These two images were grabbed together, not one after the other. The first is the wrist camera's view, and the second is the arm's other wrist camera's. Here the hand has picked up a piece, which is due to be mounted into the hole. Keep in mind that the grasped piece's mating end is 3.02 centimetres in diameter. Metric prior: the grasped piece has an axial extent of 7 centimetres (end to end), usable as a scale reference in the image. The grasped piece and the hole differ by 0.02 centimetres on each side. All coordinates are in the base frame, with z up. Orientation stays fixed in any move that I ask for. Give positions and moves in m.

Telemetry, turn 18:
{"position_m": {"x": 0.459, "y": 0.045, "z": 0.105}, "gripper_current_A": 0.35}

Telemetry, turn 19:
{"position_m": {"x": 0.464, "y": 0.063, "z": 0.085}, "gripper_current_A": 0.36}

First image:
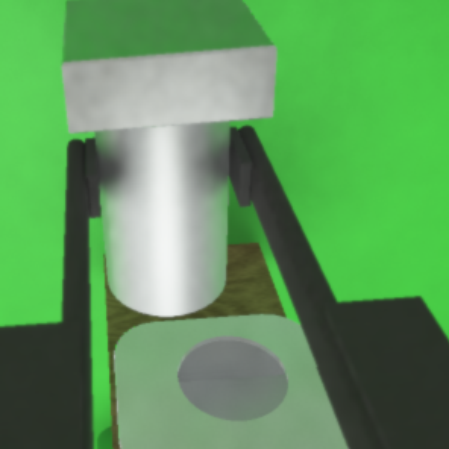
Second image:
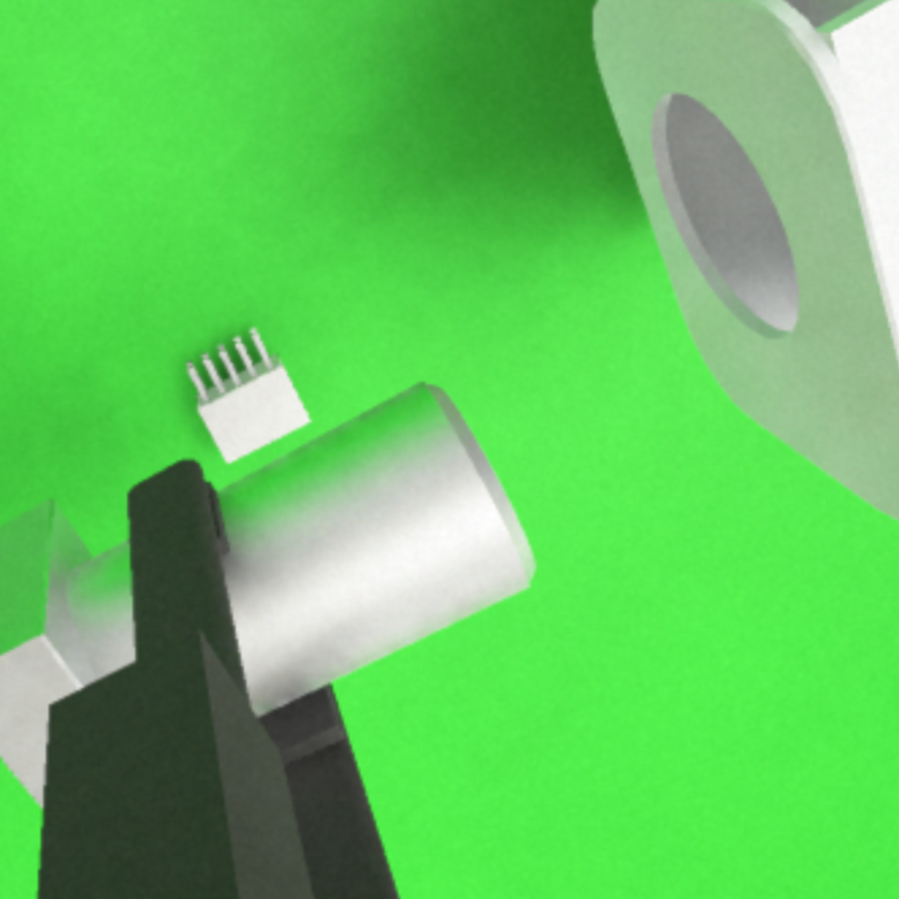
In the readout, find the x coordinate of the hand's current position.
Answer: 0.464
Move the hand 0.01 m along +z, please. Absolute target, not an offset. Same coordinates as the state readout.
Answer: {"x": 0.464, "y": 0.063, "z": 0.095}
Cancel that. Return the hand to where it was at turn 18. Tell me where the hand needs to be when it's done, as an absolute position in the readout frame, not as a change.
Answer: {"x": 0.459, "y": 0.045, "z": 0.105}
